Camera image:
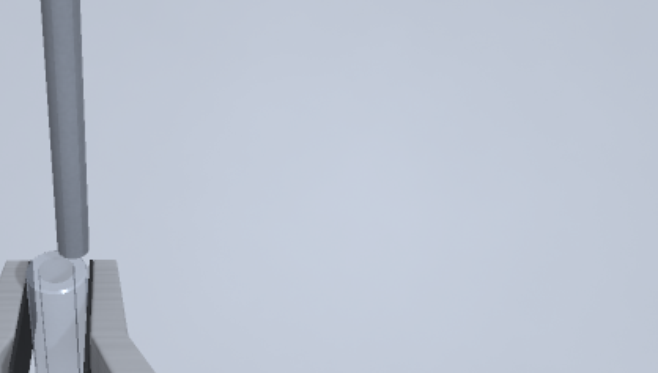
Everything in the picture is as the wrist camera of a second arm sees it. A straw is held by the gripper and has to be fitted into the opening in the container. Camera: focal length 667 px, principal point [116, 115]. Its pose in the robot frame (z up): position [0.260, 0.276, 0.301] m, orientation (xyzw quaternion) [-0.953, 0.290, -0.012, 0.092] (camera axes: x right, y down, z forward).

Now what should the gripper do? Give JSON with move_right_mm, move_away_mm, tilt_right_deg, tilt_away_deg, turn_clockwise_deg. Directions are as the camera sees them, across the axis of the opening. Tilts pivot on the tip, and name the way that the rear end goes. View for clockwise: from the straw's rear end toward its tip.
{"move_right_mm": -3.4, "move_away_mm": 0.4, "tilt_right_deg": 0, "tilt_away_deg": 0, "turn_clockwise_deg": 0}
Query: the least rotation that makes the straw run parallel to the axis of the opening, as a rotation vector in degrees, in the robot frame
[0, 0, 0]
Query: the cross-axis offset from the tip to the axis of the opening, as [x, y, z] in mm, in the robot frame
[-2.8, 1.9, 0.1]
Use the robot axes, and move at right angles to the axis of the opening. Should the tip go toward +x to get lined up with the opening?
No
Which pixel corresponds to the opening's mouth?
[56, 269]
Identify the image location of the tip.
[73, 248]
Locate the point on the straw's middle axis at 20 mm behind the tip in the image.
[68, 157]
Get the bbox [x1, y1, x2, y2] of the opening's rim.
[38, 257, 74, 282]
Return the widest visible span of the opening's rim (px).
37
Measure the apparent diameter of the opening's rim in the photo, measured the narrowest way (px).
25
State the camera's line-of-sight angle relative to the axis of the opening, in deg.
46.8
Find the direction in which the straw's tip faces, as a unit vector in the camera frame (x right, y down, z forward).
[0.01, 0.86, 0.51]
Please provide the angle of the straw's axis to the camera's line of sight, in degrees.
48.5
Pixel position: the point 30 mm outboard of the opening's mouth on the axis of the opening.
[46, 134]
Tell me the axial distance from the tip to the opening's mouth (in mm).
5.4
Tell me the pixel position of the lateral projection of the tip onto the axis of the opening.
[54, 248]
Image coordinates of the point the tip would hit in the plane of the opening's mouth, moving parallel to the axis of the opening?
[74, 269]
